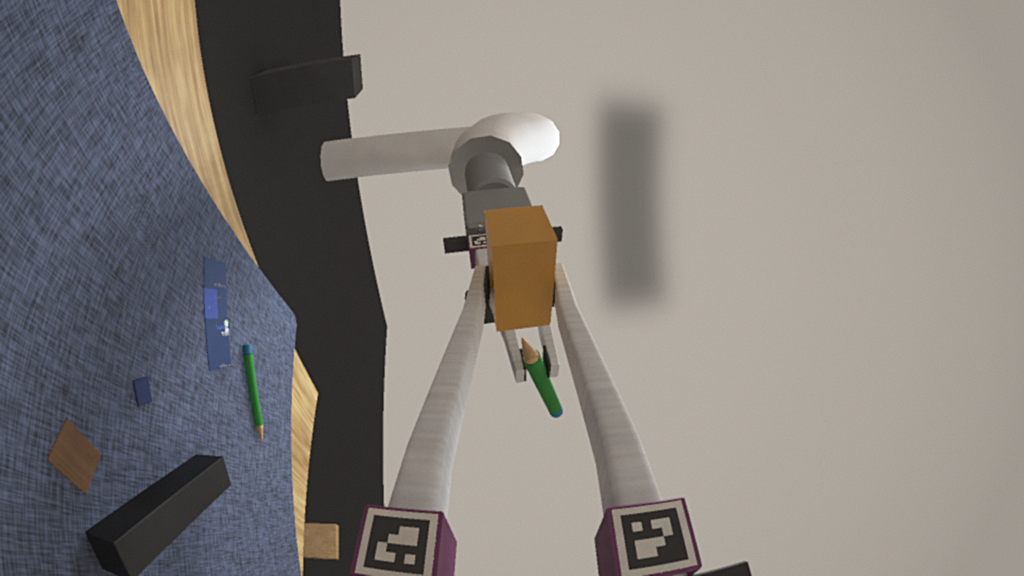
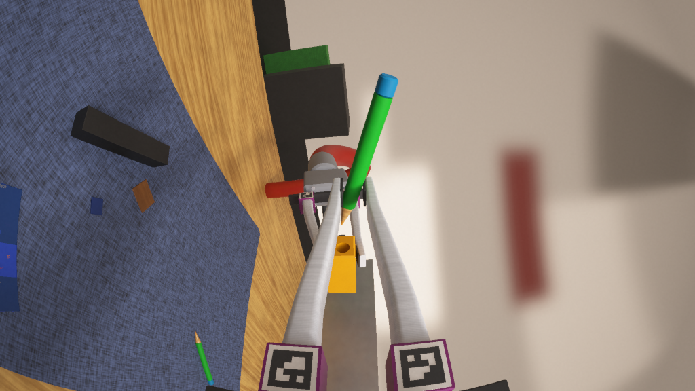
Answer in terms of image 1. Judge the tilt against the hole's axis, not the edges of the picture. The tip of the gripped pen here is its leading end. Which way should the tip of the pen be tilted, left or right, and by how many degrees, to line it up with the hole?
Right, 14.1 degrees
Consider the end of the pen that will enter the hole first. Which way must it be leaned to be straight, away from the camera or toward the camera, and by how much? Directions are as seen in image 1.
Away from the camera, 8.6°
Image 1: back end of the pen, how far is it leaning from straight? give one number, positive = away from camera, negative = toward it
+8.6°
